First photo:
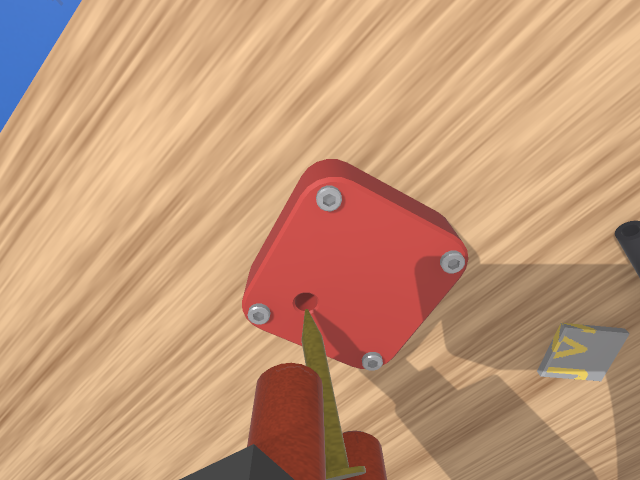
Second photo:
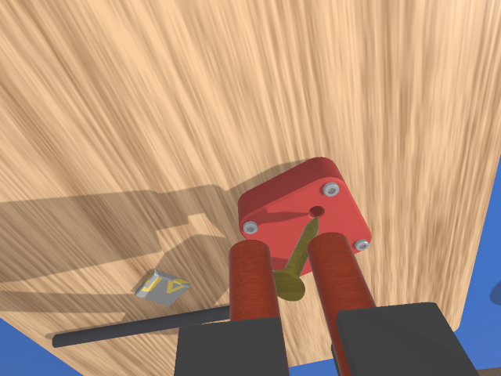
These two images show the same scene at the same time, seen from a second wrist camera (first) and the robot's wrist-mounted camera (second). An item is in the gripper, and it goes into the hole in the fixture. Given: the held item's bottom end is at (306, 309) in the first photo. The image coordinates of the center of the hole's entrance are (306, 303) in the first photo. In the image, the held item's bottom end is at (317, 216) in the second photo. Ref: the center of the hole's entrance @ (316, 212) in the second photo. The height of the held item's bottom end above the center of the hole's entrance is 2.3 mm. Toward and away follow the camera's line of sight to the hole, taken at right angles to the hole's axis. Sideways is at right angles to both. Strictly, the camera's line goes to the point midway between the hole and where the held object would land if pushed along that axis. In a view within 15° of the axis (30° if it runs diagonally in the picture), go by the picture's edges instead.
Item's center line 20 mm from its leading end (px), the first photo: (322, 393)
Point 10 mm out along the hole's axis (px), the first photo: (305, 330)
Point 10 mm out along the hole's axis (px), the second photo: (322, 231)
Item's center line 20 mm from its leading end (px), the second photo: (301, 250)
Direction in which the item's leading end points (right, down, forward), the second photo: [0.41, -0.48, 0.78]
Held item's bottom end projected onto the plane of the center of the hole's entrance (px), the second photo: (315, 212)
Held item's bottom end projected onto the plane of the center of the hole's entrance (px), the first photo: (306, 303)
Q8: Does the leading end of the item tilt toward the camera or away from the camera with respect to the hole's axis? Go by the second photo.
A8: Away
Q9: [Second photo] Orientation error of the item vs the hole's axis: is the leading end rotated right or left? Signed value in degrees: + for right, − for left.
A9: 25
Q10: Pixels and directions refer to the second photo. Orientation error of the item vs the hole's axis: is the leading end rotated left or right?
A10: Right
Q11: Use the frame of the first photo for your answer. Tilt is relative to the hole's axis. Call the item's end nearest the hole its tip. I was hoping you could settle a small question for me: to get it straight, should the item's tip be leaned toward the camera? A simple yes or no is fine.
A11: No
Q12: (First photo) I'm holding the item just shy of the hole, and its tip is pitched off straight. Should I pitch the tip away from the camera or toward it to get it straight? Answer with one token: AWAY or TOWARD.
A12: AWAY
